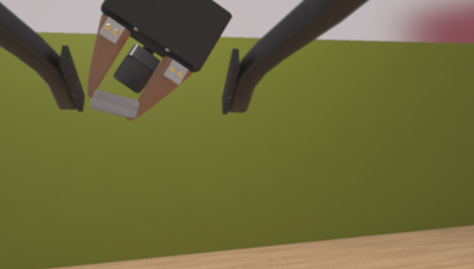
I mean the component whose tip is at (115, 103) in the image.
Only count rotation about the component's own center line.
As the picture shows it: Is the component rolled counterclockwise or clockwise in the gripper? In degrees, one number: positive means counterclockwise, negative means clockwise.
17

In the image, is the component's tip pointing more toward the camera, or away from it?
Toward

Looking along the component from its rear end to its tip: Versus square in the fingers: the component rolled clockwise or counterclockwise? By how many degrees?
17° clockwise
